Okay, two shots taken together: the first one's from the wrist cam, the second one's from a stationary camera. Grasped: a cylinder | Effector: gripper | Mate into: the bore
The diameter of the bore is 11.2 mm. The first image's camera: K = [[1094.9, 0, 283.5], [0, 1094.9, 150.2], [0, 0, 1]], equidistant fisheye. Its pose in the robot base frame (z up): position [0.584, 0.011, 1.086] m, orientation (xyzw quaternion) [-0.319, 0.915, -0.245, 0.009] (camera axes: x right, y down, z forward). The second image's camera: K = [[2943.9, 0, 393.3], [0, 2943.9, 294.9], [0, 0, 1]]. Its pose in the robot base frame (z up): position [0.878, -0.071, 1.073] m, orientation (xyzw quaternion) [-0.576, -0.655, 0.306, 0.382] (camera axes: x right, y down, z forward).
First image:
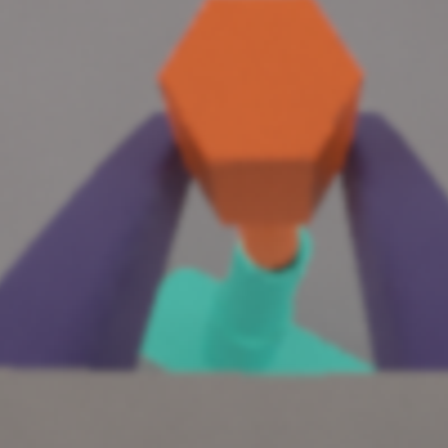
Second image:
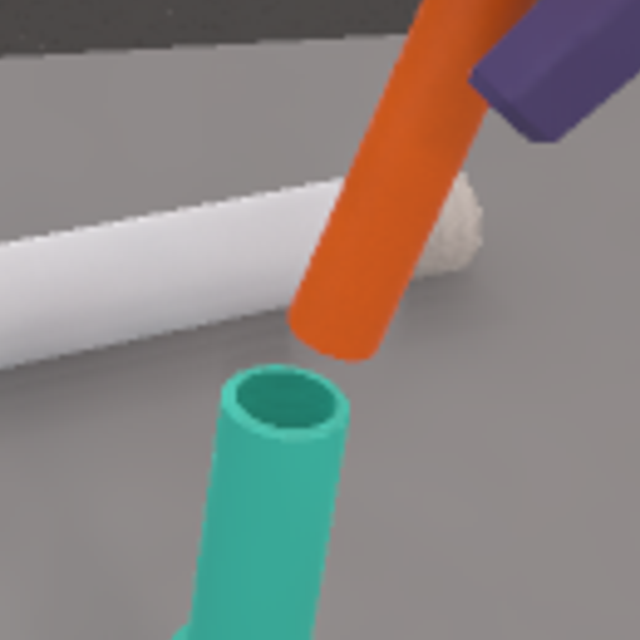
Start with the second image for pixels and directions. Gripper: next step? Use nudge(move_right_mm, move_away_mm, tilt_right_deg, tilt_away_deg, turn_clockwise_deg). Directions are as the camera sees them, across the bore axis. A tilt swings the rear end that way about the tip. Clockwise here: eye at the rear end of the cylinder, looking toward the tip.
nudge(-3.8, 0.0, -13, 0, 0)
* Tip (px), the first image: (269, 239)
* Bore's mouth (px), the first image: (274, 245)
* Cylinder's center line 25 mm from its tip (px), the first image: (267, 204)
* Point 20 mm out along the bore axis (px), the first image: (290, 202)
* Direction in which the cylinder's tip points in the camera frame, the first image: [0.00, 0.30, 0.95]
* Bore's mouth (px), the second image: (286, 399)
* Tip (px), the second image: (332, 330)
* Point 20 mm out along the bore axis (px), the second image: (310, 243)
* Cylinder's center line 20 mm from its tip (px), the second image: (399, 180)
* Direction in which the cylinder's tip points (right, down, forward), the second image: [-0.36, 0.78, 0.51]
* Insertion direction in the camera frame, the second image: [-0.15, 0.84, 0.52]
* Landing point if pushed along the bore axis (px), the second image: (320, 405)
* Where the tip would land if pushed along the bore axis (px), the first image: (262, 259)
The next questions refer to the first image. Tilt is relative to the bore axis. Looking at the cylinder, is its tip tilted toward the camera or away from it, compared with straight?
away
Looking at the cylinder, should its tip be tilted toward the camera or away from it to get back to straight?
toward
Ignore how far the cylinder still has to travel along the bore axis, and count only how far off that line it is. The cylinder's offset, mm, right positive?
-1 mm
